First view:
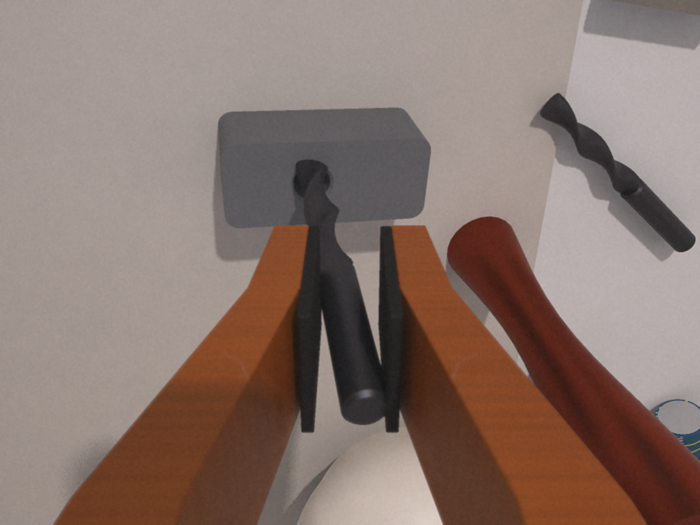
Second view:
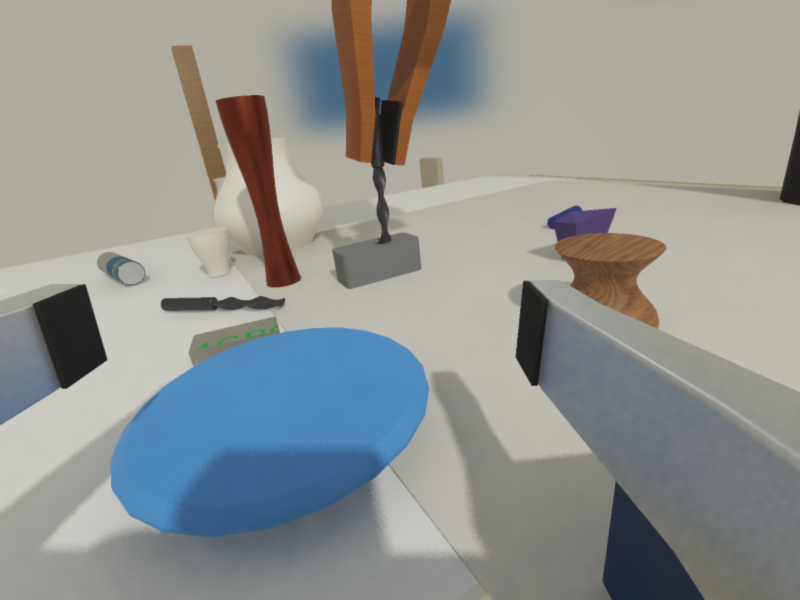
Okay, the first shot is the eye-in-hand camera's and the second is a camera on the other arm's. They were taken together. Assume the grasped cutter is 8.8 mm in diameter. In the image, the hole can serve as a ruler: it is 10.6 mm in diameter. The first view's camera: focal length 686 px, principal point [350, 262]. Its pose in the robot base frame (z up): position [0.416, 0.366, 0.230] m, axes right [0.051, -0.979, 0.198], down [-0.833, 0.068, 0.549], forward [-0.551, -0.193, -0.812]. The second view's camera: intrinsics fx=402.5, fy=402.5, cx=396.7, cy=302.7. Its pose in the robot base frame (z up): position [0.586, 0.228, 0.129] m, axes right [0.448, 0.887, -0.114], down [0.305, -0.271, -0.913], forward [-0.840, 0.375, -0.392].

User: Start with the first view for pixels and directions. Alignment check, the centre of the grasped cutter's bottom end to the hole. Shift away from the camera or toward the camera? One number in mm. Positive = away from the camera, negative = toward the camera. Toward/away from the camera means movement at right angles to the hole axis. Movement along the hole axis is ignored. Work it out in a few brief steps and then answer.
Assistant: The first view: leading end at [311, 166], hole at [312, 184]
The second view: leading end at [385, 241], hole at [381, 241]
Let g be the gap along the axis, d the offset away from the first view's camera, and s the offset to the right in the first view
s ≈ 1.4 mm
In the first view it looks -4.7 mm out along the axis: 0.48 g + 0.88 d - 0.01 s = -4.7
In the second view it looks -0.1 mm out along the axis: 0.97 g + 0.18 d - 0.16 s = -0.1
Solving: g = 1.2 mm, d = -6.0 mm
Final answer: +6.0

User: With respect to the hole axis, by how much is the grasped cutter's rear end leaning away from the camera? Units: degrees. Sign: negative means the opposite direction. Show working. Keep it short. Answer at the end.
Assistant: If it were straight, the grasped cutter would be seen about 27° from end-on
It's seen about 29° from end-on
Its rear end leans 29 - 27 = 2° away from the camera, so its leading end points toward the camera
Final answer: +2

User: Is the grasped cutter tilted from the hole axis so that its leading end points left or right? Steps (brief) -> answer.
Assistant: Leading end at [311, 166]
50 mm back along its center line: [335, 274]
If it were straight, that would be at [346, 266]
The difference has a component of 12.7 px left
At about 4.59 px/mm, that's 12.7 / 4.59 = 2.8 mm
Its rear end leans asin(2.8 / 50) = 3° that way, so its leading end points right
Final answer: Right
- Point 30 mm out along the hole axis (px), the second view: [375, 199]
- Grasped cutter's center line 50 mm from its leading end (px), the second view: [378, 166]
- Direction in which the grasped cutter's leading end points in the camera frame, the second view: [0.09, 0.94, 0.34]
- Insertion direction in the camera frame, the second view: [0.11, 0.91, 0.39]
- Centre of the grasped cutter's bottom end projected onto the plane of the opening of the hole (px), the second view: [385, 243]
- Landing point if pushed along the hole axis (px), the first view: [310, 164]
